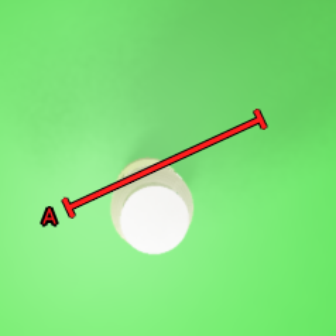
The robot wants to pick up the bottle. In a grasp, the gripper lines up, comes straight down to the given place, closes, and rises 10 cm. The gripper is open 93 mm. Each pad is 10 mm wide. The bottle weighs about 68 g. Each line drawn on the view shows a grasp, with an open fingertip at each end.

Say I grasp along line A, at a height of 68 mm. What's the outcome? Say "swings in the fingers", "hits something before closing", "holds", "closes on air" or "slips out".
slips out
